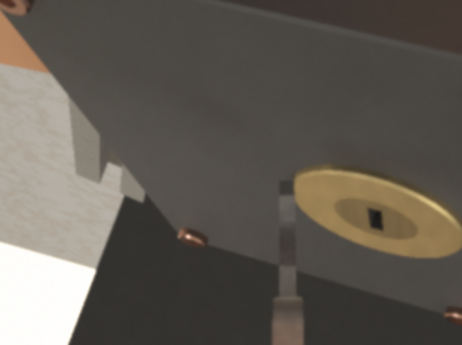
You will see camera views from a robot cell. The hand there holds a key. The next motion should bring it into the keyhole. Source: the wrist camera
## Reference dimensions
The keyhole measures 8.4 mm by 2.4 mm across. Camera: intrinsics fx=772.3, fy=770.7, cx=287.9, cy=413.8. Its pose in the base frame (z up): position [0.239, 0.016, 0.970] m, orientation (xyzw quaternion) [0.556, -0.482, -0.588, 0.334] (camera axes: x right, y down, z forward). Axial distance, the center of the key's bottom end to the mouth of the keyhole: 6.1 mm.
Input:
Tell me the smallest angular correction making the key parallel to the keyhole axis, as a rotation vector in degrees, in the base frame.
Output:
[-22, -23, 0]

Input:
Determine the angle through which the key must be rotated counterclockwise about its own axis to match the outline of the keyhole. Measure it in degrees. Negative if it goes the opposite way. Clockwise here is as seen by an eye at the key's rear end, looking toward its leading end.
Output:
5

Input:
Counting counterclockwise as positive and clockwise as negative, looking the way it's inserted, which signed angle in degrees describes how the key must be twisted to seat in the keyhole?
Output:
5°

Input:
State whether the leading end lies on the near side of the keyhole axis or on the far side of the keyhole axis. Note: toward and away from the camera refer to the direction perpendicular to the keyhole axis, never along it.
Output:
Near side

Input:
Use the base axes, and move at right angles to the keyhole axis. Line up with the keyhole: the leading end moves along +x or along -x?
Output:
-x

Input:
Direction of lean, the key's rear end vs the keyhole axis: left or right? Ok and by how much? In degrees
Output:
Right, 16 degrees

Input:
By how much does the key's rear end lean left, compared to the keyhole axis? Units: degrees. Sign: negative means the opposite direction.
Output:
-16

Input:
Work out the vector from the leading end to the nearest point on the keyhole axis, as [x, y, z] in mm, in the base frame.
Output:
[-18.8, -9.8, 0.0]

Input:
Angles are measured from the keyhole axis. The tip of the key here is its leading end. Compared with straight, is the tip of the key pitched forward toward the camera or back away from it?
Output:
The tip is pitched back away from the camera.

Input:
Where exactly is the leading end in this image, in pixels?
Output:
(287, 187)

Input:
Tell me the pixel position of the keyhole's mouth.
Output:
(375, 219)

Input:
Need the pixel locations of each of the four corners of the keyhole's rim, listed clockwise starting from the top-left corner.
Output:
(367, 206), (381, 210), (383, 231), (370, 227)

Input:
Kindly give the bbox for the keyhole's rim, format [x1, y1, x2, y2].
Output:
[367, 206, 383, 231]

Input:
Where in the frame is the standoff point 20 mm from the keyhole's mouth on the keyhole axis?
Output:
(334, 336)

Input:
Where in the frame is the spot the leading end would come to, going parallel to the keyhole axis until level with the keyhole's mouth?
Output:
(301, 147)
